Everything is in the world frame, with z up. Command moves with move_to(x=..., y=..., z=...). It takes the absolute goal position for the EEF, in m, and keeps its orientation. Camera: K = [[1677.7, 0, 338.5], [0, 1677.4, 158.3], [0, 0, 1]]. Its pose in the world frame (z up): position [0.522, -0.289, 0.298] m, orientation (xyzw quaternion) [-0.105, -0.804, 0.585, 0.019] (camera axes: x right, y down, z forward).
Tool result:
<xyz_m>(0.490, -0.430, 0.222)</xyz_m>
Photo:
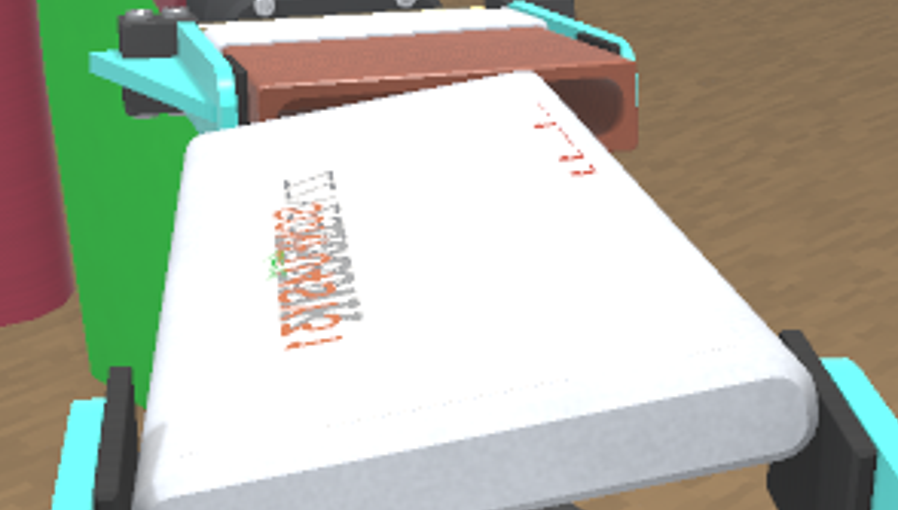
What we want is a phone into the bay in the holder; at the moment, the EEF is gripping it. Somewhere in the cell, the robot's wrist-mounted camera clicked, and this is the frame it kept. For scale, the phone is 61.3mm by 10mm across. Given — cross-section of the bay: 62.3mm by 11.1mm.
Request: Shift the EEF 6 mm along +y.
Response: move_to(x=0.490, y=-0.424, z=0.222)

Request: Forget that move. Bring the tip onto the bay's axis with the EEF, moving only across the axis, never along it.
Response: move_to(x=0.473, y=-0.430, z=0.220)
